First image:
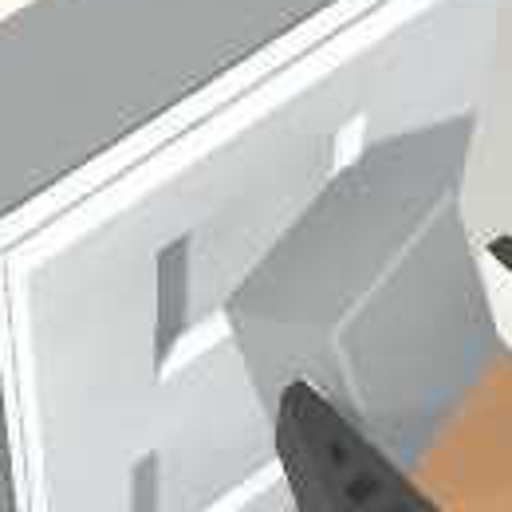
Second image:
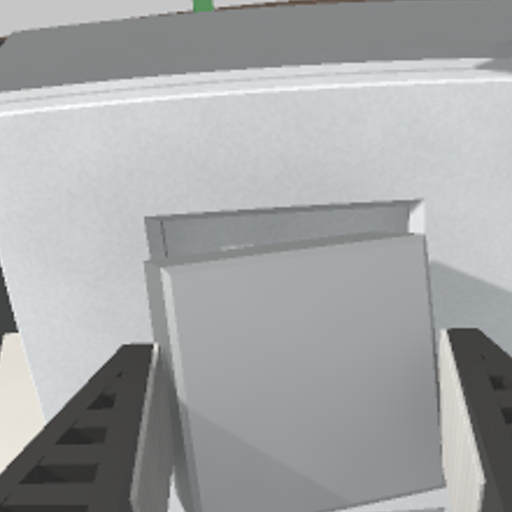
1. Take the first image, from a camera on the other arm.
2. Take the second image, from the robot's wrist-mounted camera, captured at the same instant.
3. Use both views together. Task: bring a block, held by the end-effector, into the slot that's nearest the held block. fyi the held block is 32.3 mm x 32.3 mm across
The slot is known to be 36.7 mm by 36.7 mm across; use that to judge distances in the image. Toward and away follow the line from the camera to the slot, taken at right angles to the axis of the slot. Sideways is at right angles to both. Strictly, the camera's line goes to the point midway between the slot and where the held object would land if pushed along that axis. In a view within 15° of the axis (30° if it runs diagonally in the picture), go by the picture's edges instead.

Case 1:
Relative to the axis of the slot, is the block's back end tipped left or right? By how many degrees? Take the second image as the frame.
Right, 14.3°
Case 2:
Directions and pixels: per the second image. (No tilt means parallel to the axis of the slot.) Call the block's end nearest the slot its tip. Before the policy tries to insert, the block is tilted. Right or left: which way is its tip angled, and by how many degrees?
Left, 14.3 degrees
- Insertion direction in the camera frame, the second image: [-0.04, -0.57, 0.82]
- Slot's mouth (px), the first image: (258, 251)
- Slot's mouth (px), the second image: (292, 323)
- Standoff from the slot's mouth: 15.1 mm
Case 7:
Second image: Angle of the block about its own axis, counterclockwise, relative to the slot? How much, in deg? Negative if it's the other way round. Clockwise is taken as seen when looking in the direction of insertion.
-1.0
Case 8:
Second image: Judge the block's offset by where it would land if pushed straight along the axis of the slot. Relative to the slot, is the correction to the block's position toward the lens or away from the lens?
Away from the lens
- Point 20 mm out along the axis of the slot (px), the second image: (295, 406)
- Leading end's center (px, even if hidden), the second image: (272, 360)
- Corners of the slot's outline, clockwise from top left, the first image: (167, 252), (356, 124), (338, 251), (165, 371)
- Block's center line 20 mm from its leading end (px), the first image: (420, 341)
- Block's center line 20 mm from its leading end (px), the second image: (313, 385)
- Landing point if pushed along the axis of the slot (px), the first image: (245, 246)
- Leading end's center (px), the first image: (310, 312)
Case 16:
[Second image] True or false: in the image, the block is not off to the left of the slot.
False
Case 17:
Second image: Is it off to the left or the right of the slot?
left
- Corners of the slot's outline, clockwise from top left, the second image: (158, 227), (411, 211), (408, 405), (190, 419)
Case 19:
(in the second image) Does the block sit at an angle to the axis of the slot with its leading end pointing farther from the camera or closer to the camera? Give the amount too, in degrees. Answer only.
Farther, 28.3°
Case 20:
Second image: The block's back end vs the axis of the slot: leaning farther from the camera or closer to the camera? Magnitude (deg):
Closer, 28.3°
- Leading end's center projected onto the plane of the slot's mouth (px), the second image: (272, 300)
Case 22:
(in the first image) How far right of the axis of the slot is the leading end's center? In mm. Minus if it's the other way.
-0.8
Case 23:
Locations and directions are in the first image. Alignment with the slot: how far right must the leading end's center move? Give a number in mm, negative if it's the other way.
+0.8
